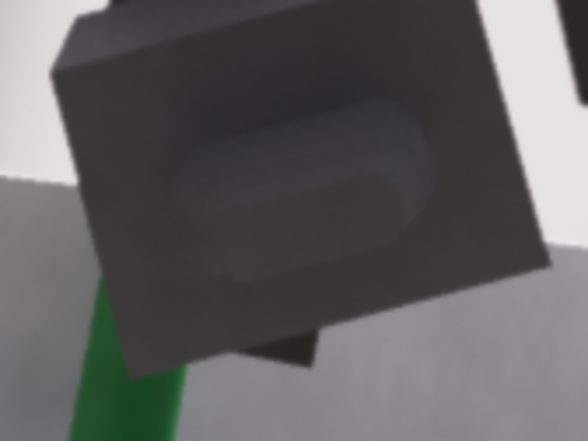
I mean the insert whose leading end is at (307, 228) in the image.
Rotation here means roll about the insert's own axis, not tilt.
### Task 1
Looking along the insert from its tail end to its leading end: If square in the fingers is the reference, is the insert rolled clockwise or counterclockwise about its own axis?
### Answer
clockwise

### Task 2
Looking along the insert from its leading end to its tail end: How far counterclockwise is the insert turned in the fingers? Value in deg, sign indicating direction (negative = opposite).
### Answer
26
